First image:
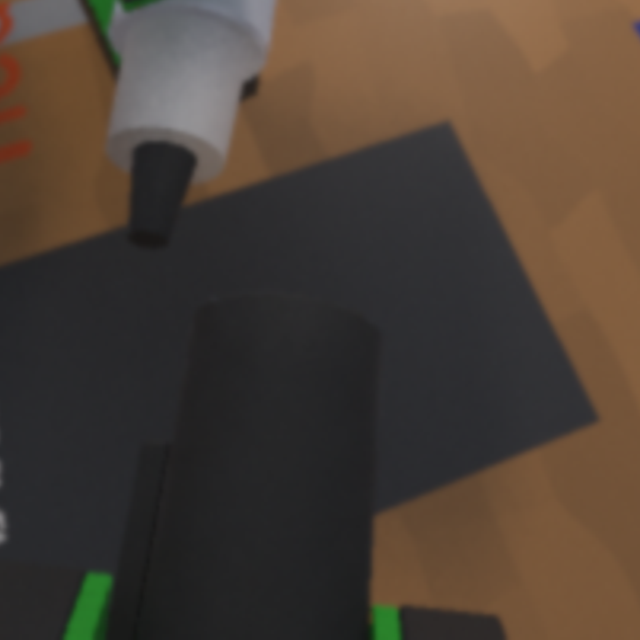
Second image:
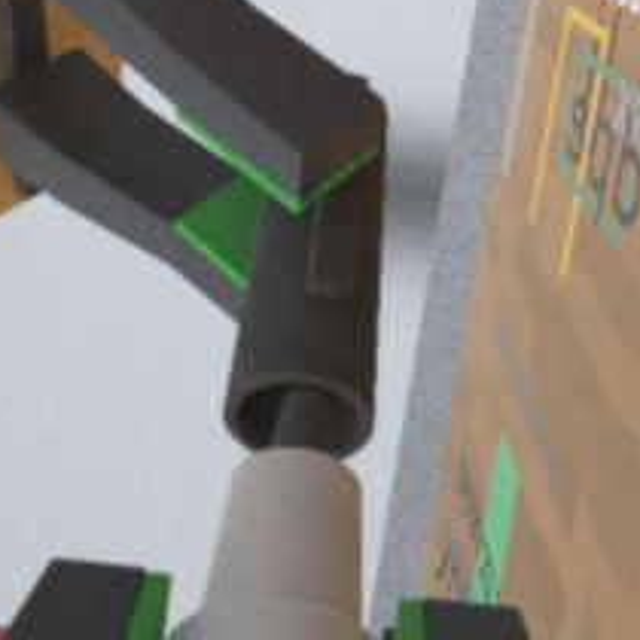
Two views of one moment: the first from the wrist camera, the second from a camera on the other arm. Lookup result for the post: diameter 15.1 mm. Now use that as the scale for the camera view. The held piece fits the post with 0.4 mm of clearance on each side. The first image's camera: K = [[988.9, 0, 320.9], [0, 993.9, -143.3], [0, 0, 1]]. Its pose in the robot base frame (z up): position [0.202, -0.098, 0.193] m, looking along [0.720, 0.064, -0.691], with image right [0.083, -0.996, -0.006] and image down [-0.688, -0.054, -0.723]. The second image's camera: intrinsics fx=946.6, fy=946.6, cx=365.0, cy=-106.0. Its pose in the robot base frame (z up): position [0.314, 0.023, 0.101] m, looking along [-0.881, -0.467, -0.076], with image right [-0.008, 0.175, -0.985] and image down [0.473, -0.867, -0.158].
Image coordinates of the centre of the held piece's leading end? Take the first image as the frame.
[287, 328]

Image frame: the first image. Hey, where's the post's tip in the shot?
[148, 239]

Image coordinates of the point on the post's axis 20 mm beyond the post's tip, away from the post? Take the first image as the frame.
[104, 452]

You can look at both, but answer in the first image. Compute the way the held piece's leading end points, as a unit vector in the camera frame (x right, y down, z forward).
[0.10, -0.72, 0.69]

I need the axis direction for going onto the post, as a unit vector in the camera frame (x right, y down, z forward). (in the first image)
[0.08, -0.72, 0.69]

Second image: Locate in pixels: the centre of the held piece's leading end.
[298, 422]

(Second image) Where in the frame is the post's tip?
[305, 400]

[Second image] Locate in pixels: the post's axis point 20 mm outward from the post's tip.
[322, 255]

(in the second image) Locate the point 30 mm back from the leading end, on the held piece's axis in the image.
[320, 233]

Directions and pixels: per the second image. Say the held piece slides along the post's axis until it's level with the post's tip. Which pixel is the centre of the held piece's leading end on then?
[291, 484]

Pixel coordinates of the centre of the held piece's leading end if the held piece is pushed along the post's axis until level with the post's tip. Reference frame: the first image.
[295, 253]

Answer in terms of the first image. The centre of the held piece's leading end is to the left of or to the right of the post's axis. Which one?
right
